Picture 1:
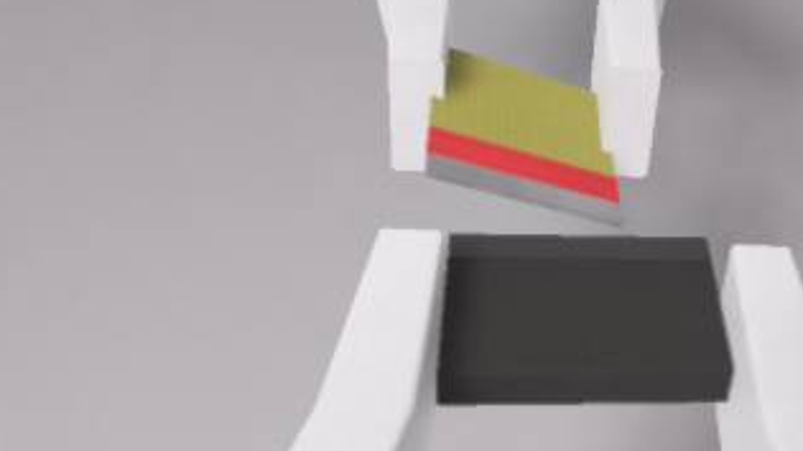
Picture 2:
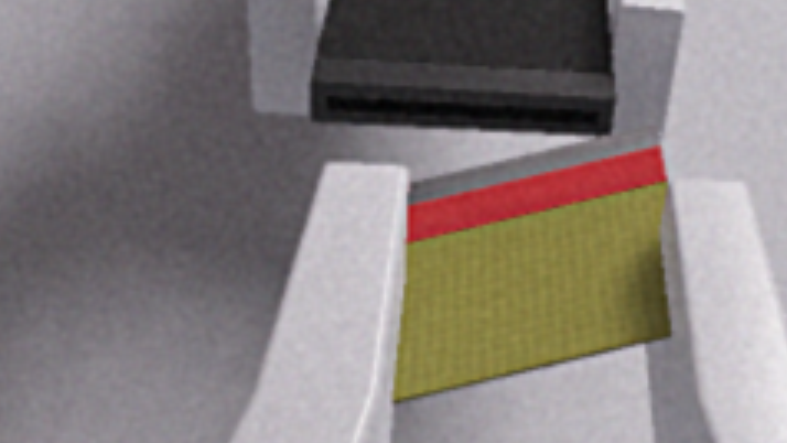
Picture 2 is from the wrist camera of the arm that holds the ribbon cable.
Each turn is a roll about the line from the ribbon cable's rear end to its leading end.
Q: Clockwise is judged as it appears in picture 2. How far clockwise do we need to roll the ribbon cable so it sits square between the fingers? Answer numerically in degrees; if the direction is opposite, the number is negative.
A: +19
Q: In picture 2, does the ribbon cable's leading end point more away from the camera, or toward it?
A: away
